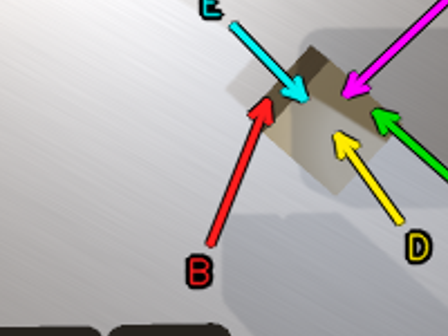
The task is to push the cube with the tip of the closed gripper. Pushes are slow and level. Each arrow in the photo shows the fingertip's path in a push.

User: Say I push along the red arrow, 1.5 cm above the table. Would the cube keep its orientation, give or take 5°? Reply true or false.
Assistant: false
